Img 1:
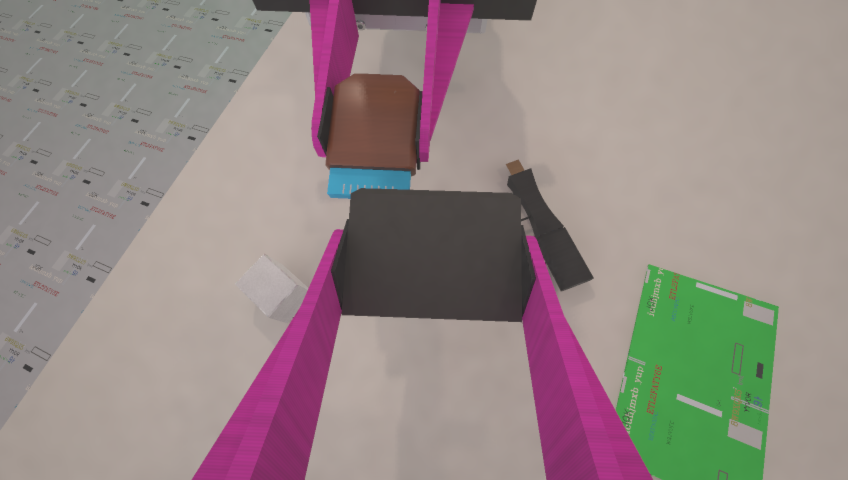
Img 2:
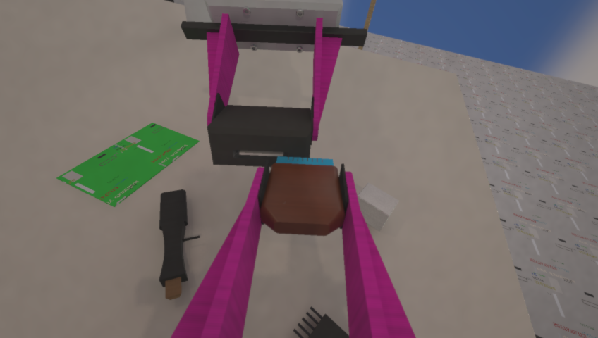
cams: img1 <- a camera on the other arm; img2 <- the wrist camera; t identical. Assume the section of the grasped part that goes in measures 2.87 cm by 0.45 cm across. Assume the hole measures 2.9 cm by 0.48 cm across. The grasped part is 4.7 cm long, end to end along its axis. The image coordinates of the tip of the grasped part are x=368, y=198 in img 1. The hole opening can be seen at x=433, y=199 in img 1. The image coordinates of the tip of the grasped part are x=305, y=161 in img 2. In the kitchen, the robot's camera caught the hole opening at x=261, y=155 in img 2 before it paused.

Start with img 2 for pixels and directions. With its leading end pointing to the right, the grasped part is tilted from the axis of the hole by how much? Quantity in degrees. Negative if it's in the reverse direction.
+1
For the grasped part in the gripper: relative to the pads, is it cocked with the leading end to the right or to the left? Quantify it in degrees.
0°
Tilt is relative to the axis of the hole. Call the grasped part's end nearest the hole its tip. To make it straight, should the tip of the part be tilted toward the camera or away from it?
The tip should be tilted 2° away from the camera.
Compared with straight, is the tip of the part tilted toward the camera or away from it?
The tip is tilted 2° toward the camera.
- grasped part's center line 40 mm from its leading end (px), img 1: x=377, y=96
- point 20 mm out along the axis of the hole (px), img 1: x=435, y=145
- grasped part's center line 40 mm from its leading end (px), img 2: x=302, y=214
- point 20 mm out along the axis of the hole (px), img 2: x=254, y=176
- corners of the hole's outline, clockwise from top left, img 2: x=232, y=149, x=289, y=152, x=288, y=160, x=233, y=158
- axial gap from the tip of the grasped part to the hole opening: 0.05 cm
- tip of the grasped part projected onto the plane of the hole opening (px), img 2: x=305, y=160
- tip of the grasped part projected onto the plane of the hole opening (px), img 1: x=368, y=199
